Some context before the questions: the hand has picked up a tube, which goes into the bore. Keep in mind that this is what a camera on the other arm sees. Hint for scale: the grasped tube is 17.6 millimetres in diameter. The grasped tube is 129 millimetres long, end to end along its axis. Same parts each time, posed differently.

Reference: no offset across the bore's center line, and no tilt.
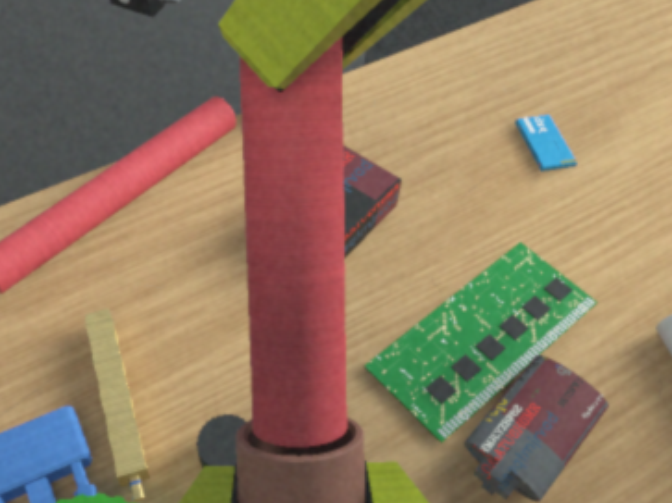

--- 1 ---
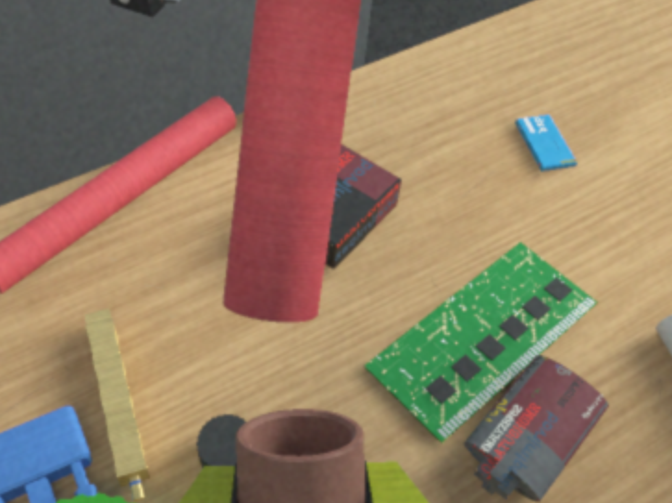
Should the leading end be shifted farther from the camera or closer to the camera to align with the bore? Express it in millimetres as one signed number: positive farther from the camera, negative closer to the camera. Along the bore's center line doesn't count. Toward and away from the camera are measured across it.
-1.5
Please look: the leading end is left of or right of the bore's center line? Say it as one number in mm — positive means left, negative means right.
4.8
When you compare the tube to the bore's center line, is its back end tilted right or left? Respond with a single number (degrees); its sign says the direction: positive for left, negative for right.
-9
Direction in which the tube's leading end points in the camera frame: [-0.13, 0.97, 0.20]

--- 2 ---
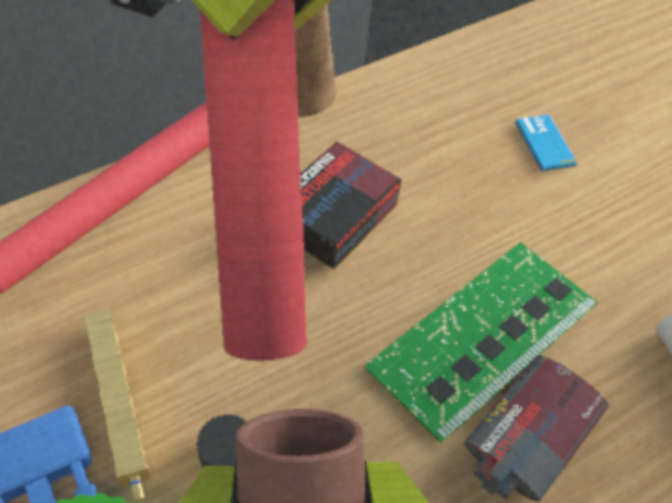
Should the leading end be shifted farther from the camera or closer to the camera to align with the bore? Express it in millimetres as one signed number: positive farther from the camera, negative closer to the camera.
-20.7
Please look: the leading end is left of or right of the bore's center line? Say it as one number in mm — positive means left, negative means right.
6.3
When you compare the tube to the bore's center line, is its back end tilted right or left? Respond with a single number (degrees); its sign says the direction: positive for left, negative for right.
1
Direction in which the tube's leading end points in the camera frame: [0.04, 0.96, 0.27]

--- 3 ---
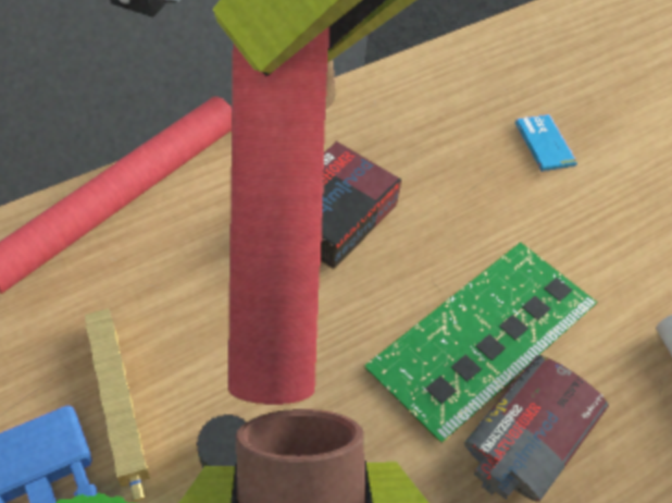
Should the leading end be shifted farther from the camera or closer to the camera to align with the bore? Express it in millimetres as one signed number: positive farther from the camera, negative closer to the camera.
-12.0
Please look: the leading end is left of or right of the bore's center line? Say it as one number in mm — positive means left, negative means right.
5.3
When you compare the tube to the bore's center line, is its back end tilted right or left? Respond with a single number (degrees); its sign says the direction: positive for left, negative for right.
-3
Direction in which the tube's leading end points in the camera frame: [-0.03, 0.98, 0.19]

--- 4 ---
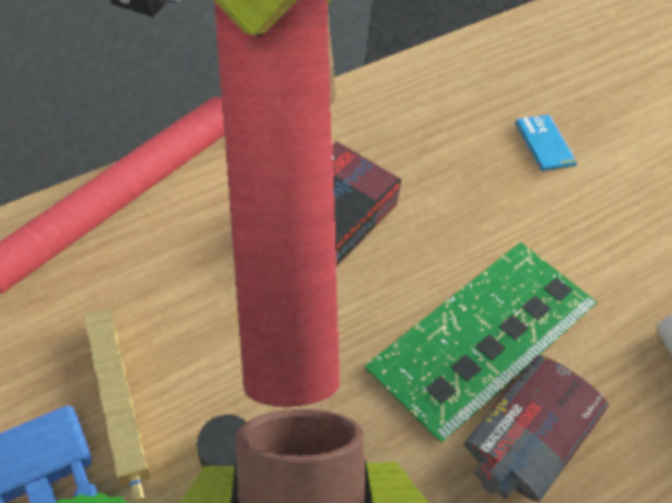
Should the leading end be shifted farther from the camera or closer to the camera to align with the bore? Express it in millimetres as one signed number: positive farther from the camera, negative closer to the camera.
2.4
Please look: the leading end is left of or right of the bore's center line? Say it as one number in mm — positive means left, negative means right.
1.3
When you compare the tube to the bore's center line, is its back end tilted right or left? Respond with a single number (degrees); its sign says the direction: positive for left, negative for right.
1
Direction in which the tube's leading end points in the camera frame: [0.05, 0.96, 0.29]
